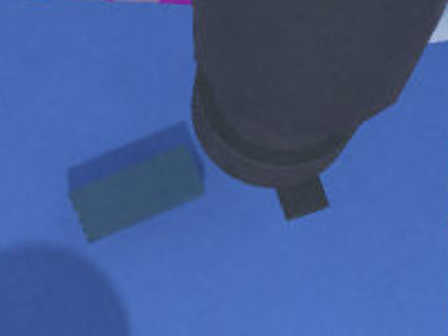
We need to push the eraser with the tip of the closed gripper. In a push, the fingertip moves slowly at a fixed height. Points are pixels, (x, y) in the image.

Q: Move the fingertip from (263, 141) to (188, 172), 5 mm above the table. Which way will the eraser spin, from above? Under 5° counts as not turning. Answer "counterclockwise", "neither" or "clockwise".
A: neither
